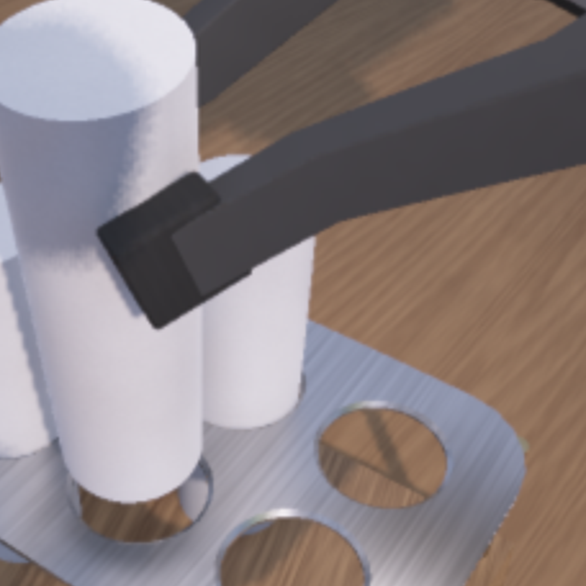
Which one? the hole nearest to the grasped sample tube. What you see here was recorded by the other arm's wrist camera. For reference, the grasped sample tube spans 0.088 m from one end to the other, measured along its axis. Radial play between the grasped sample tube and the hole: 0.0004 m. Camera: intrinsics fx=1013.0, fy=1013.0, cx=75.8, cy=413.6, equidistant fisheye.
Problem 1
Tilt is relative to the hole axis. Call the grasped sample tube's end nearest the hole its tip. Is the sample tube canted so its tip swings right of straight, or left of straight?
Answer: Right

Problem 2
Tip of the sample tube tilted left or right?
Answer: Right

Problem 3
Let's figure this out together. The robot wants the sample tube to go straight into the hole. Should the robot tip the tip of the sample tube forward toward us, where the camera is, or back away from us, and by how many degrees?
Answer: Forward toward us, 9 degrees.

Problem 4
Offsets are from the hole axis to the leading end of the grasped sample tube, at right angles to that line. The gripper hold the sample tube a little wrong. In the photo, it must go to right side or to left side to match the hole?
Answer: Right side

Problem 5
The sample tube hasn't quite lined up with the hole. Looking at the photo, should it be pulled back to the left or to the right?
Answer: It should be pulled back to the right.
